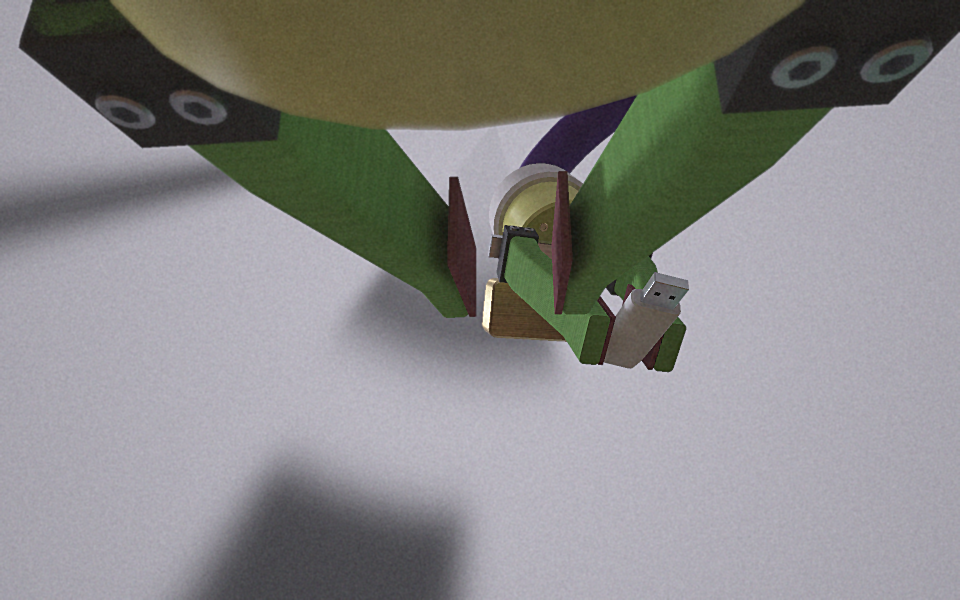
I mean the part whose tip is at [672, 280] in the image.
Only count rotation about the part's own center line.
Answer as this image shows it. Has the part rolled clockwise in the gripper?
Yes
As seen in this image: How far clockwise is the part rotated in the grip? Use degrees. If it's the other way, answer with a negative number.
9
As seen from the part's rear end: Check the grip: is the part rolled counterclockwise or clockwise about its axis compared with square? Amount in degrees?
9° counterclockwise
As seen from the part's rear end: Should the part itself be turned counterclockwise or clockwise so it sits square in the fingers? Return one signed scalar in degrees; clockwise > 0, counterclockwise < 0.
9
